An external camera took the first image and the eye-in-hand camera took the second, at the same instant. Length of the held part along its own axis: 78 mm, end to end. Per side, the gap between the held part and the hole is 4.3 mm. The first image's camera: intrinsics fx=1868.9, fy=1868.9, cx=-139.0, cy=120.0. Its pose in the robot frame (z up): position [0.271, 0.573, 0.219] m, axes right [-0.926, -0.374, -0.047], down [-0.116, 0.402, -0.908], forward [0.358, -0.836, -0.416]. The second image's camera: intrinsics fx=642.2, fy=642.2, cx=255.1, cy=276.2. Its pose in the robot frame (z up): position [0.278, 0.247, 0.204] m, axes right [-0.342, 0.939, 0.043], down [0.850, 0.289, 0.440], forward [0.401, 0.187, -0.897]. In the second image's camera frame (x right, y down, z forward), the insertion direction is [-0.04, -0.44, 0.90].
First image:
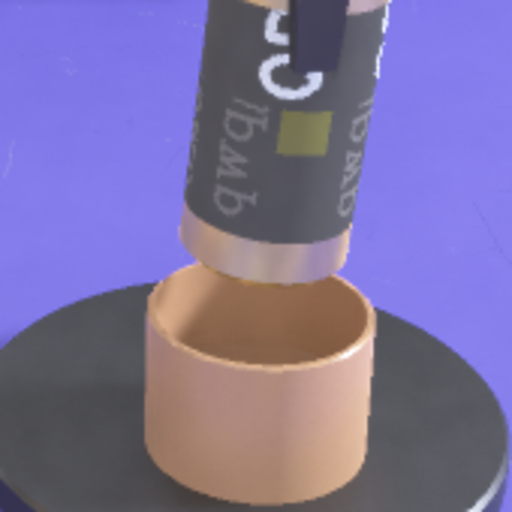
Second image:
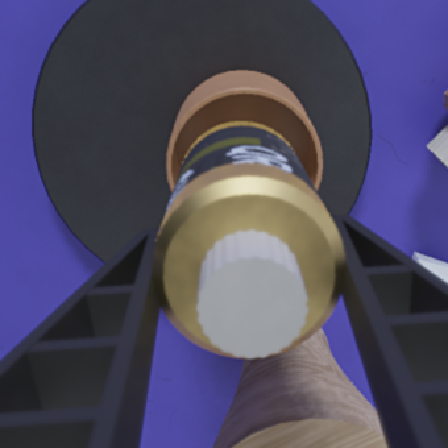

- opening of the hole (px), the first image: [260, 309]
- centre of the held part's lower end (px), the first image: [260, 252]
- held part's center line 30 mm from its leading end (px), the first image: [282, 104]
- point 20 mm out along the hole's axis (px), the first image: [264, 214]
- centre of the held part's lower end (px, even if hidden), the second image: [241, 181]
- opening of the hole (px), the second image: [244, 168]
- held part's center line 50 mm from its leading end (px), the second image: [246, 244]
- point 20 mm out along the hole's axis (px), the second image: [247, 192]
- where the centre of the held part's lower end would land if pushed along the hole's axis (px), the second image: [240, 168]
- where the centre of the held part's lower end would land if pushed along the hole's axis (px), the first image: [258, 305]
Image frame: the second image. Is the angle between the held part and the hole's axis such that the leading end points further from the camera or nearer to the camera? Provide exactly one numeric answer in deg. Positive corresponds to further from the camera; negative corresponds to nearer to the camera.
5.1
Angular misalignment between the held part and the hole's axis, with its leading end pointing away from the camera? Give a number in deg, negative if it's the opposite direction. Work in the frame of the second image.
5.1
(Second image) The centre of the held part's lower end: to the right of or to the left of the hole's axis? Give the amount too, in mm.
left, 1 mm
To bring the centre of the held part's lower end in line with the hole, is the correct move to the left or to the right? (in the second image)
right
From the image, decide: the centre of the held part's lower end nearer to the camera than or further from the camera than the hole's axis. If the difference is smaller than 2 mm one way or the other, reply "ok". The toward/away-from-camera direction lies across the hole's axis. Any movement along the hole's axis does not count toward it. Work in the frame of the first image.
ok
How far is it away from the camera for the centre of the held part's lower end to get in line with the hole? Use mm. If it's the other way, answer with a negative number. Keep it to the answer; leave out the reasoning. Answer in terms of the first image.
-1
